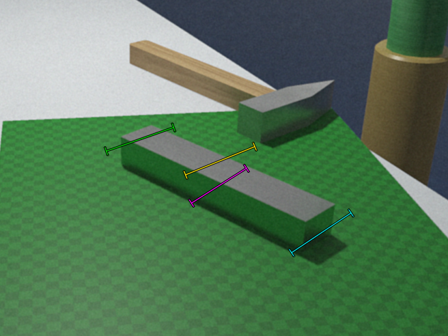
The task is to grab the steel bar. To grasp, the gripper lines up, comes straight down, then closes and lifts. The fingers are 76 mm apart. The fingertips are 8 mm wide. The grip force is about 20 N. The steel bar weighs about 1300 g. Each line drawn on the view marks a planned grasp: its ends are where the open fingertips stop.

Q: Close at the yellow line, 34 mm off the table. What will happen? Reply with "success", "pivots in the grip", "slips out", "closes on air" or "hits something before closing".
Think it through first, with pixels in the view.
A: Open fingertips: [185, 174] and [254, 146]
Way in: clear.
Between the pads: nothing. They close 8 mm short of it.
Answer: closes on air
